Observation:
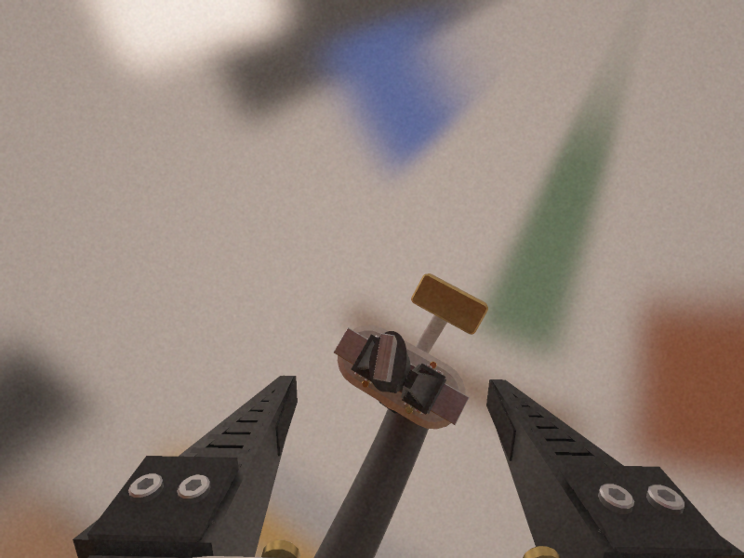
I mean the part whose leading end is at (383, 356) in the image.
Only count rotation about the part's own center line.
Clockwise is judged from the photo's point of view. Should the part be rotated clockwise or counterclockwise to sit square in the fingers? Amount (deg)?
Clockwise, 20 degrees
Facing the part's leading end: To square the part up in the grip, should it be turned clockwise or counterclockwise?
Clockwise
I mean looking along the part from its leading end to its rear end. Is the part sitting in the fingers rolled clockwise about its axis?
No
